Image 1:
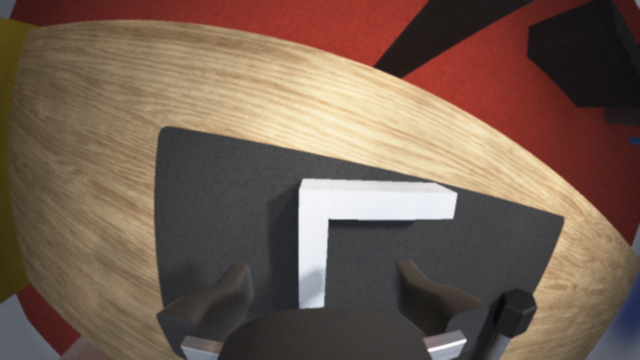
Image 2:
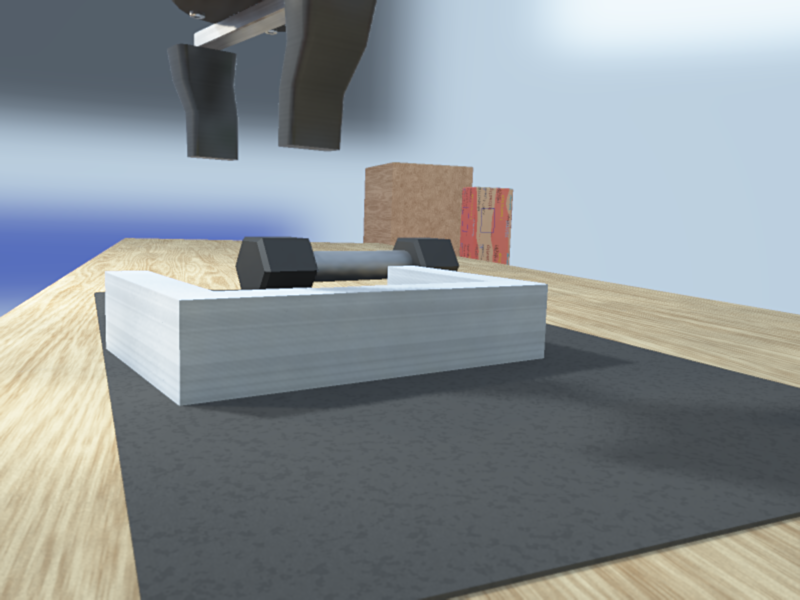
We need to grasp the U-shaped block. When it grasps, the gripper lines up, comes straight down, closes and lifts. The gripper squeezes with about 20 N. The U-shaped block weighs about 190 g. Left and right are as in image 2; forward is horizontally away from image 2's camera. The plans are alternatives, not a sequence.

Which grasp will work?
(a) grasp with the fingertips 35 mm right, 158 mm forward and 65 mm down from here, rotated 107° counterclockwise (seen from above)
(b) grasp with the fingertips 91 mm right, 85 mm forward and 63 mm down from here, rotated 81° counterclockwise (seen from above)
(b)
